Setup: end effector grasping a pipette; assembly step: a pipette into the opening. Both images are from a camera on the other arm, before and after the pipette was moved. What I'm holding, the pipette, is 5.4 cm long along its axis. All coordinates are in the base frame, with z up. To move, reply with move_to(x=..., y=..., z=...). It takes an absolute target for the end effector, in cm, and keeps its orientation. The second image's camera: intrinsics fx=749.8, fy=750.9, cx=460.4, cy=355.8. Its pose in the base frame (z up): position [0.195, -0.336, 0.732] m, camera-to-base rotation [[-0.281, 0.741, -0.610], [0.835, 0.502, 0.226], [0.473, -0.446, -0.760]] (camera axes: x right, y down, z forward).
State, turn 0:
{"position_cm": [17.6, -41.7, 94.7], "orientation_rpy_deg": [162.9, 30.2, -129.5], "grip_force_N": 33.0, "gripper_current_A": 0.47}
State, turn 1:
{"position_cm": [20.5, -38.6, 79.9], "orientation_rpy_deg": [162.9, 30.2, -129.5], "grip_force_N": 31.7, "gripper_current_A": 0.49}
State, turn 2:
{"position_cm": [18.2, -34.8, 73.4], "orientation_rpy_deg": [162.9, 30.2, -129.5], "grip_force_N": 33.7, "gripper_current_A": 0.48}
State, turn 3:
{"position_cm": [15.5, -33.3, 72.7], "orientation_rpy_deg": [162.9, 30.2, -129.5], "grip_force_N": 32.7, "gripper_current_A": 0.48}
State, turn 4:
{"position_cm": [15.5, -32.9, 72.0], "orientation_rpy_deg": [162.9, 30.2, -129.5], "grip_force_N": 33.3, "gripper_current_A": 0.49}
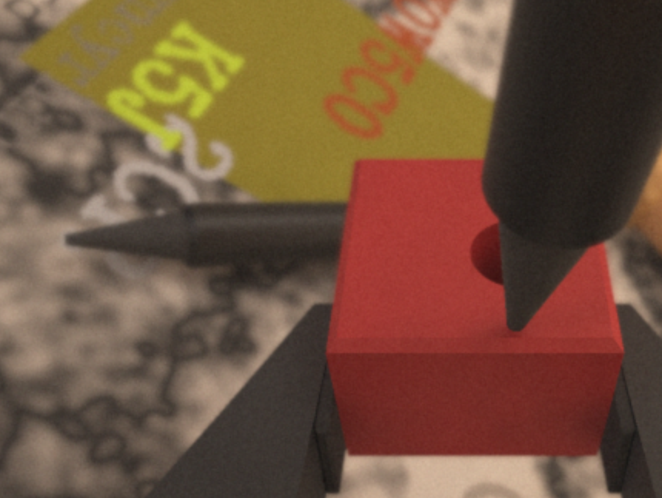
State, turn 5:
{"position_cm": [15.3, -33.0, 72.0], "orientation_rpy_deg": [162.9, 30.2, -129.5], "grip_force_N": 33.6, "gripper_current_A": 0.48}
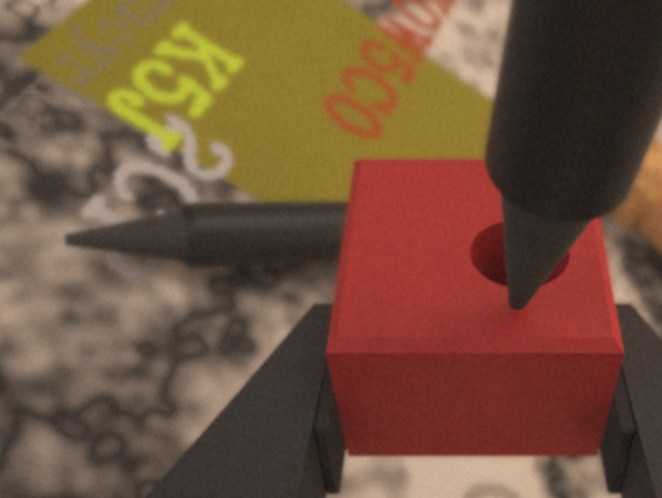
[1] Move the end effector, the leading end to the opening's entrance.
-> move_to(x=14.6, y=-33.1, z=71.9)
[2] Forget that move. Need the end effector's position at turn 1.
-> [20.5, -38.6, 79.9]
